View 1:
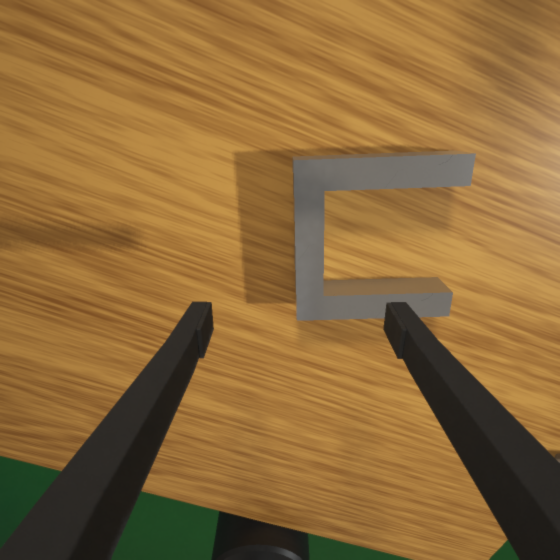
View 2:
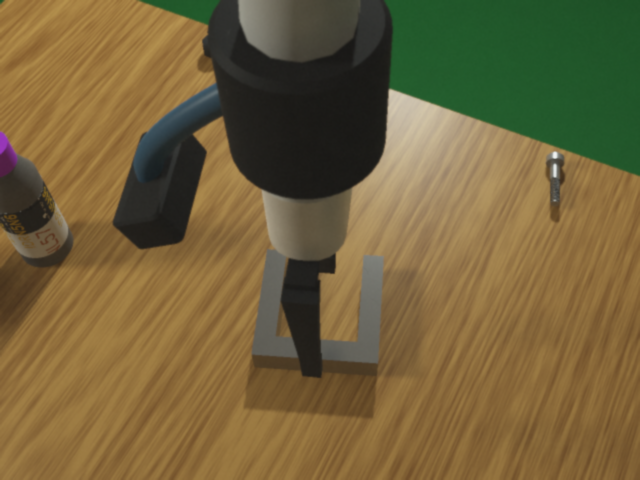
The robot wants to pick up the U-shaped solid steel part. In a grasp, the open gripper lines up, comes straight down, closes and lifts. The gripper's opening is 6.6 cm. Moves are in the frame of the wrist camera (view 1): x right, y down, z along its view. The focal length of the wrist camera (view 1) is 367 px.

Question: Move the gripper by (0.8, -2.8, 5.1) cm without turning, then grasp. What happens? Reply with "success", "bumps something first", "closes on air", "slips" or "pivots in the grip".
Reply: closes on air
